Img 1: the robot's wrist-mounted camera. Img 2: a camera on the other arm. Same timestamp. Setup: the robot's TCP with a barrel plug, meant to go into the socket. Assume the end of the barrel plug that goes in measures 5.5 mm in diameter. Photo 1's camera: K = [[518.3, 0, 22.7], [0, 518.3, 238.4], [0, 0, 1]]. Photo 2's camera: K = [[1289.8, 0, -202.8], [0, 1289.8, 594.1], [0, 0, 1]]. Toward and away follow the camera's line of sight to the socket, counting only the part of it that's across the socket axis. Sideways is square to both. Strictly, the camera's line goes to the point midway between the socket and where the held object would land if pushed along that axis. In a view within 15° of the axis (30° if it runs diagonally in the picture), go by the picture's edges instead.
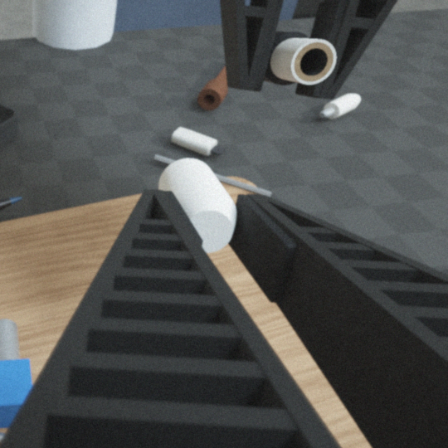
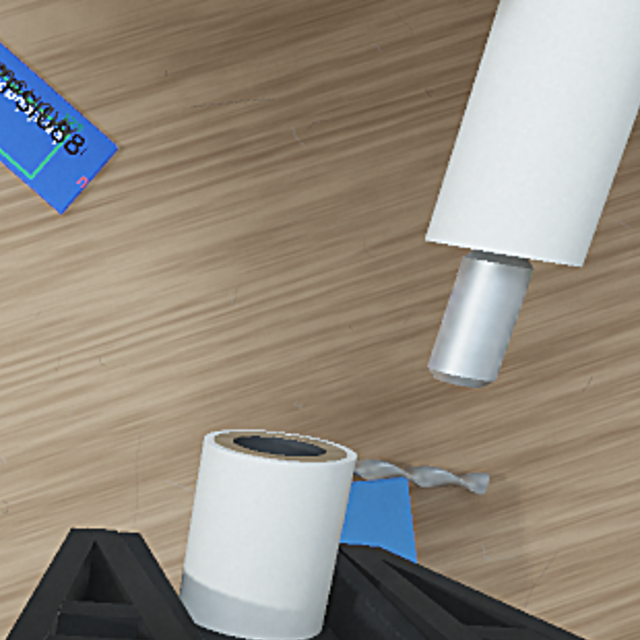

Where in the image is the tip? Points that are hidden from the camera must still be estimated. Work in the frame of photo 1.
(180, 172)

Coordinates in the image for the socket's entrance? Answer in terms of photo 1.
(313, 62)

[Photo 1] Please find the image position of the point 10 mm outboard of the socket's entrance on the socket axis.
(336, 65)

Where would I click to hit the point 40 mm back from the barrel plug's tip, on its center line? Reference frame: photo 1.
(208, 230)

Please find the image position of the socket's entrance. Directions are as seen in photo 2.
(279, 446)

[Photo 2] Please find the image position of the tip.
(458, 382)

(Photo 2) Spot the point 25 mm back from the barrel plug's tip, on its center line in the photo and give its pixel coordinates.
(561, 74)

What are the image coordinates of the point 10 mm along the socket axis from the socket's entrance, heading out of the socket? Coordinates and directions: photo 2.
(307, 292)

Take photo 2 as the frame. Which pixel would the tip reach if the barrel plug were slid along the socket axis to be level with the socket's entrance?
(457, 386)

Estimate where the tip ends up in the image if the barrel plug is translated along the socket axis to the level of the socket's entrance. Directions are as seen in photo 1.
(180, 172)

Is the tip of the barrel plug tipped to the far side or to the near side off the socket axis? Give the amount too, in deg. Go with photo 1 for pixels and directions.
Far side, 6°

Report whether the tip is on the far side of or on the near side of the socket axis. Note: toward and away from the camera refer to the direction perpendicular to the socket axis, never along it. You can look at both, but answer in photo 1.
Near side

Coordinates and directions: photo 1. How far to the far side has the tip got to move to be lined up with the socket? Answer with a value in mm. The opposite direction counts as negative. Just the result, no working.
13.9

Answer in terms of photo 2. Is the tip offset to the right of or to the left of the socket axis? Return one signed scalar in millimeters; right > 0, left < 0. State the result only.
11.2

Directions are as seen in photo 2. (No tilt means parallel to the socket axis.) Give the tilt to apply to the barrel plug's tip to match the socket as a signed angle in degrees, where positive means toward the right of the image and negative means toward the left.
+6°
